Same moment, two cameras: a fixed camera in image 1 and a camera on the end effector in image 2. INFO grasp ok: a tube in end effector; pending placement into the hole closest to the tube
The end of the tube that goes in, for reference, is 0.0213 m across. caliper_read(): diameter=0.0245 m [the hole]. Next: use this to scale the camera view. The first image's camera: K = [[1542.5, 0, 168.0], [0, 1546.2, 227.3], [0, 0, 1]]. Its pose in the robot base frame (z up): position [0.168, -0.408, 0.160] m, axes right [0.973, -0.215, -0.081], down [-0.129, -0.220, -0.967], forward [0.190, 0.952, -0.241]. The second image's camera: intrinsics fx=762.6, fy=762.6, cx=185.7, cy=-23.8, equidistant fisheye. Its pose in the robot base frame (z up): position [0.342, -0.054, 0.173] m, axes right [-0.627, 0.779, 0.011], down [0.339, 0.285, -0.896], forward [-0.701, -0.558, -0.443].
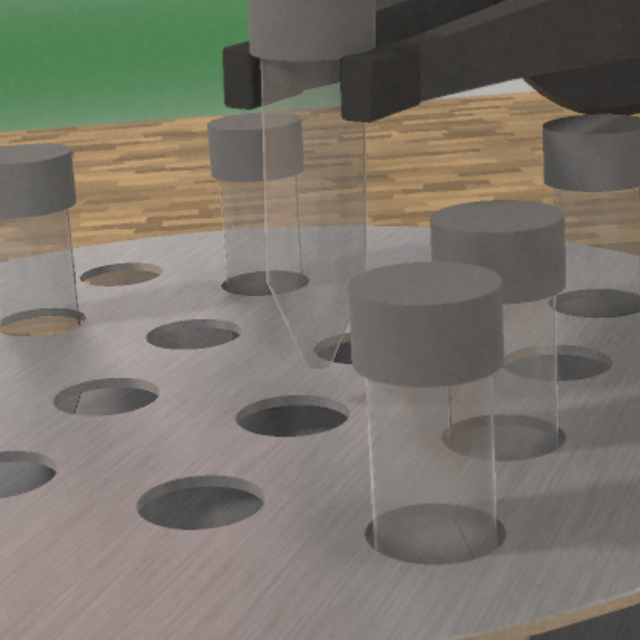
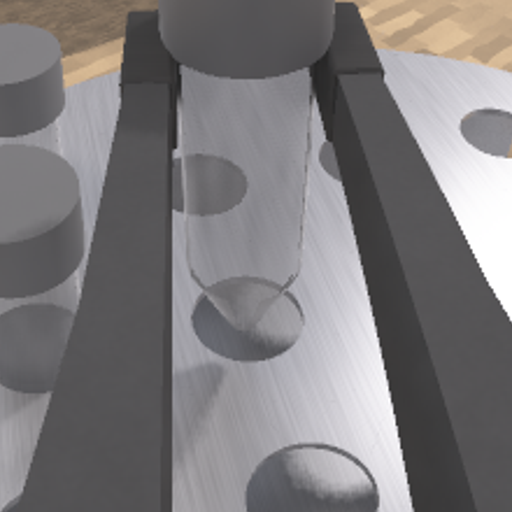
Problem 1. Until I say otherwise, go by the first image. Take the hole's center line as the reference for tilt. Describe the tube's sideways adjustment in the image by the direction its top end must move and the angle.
Left, 2.2°
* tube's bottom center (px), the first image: (318,364)
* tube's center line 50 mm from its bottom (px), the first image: (314,137)
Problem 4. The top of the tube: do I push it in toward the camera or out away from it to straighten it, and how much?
Out away from the camera, 1.5 degrees
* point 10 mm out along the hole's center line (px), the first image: (289,371)
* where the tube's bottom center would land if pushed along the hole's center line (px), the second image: (240,346)
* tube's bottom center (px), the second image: (243,320)
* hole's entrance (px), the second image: (247,317)
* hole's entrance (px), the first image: (292,415)
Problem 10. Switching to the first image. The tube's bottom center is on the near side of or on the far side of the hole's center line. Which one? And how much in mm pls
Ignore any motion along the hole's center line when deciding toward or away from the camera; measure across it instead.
far side, 5.4 mm
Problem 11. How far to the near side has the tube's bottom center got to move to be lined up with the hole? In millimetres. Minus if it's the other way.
5.4
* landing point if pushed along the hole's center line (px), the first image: (320,404)
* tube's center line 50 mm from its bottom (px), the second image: (246,128)
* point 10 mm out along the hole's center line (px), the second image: (250,288)
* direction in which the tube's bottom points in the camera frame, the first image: [0.04, 0.96, 0.27]
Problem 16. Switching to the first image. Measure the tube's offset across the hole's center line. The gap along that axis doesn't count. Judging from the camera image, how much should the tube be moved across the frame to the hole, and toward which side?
6.2 mm toward the left
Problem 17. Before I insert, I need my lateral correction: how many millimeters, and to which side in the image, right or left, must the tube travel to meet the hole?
6.2 mm, left
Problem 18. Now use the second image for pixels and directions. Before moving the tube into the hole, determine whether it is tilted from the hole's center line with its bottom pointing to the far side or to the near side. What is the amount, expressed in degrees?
far side, 0.4°
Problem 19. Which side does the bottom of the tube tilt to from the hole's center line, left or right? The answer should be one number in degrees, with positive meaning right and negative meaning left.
2.7
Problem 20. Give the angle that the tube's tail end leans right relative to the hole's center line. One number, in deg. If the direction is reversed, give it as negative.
-2.7
